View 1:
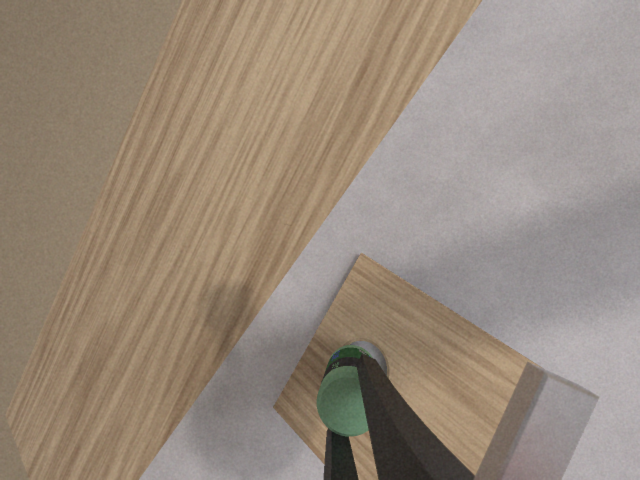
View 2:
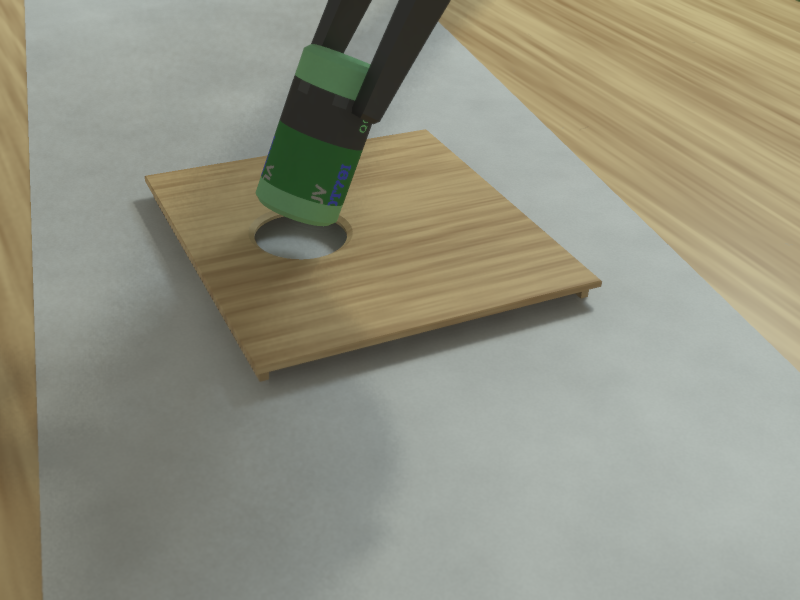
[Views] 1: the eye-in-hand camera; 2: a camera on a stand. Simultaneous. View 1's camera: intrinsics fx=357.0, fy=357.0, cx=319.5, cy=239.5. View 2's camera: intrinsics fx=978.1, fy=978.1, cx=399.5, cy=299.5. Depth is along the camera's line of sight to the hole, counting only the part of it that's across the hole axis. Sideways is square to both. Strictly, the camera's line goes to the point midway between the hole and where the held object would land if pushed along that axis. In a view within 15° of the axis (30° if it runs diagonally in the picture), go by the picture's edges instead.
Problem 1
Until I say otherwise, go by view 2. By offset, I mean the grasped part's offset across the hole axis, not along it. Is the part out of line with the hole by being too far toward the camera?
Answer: Yes
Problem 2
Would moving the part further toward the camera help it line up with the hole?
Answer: No
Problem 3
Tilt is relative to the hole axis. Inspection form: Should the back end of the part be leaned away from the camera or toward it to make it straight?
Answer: The back end should be leaned 16° toward the camera.
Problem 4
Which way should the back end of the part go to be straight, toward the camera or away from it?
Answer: Toward the camera, by 16°.
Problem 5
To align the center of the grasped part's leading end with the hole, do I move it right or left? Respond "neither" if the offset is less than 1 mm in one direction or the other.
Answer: right
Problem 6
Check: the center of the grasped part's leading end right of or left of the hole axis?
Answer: left
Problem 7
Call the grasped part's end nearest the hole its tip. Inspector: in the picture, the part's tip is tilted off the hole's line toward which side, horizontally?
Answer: Left
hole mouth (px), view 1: (361, 367)
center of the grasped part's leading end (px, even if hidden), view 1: (351, 368)
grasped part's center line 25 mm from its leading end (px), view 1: (350, 382)
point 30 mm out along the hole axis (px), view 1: (339, 376)
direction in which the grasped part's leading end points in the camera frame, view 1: [0.12, 0.05, 0.99]
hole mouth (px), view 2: (300, 231)
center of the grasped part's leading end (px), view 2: (294, 211)
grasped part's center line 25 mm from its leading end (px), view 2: (318, 144)
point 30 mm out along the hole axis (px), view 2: (299, 155)
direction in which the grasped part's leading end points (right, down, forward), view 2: [-0.35, 0.90, 0.27]
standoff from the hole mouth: 9 mm
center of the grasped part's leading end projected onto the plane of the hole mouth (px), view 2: (295, 234)
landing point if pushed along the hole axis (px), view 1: (358, 366)
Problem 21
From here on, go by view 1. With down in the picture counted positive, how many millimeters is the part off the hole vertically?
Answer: -2 mm
